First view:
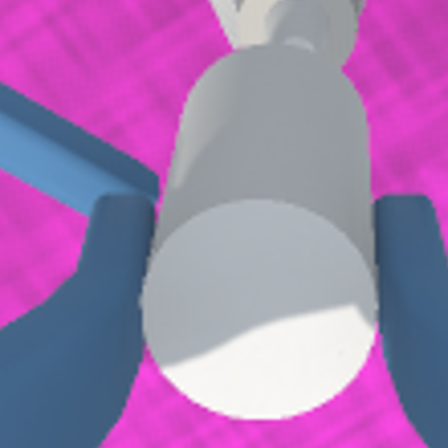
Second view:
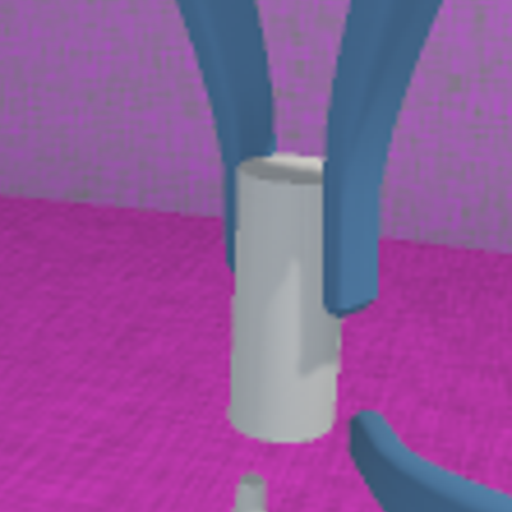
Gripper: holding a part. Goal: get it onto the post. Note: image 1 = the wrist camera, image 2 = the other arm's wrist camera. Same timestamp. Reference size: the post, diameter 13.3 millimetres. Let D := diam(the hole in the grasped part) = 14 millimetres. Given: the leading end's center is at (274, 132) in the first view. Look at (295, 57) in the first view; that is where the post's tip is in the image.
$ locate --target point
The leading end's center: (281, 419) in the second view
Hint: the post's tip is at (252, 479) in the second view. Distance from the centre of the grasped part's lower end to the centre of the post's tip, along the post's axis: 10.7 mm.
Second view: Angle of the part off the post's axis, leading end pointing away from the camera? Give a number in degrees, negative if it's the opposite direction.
0

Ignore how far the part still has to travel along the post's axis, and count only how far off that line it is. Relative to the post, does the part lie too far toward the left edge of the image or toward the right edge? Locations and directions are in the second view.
It lies too far toward the right edge.

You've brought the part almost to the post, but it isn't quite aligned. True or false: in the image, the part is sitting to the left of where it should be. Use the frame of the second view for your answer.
False

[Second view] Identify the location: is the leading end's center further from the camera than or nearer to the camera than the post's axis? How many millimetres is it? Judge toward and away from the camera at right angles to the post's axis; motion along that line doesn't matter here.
Further, 1 mm

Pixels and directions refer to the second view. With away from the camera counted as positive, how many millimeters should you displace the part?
-1 mm
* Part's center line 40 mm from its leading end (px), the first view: (259, 306)
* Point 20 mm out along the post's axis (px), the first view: (291, 122)
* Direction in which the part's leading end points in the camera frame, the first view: [0.03, -0.27, 0.96]
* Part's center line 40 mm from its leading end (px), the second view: (295, 174)
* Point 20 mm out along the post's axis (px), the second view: (258, 368)
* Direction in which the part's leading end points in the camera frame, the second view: [0.00, 0.92, 0.39]
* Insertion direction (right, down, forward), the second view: [0.00, 0.92, 0.39]
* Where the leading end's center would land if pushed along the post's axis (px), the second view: (277, 476)
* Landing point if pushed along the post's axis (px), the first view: (277, 97)
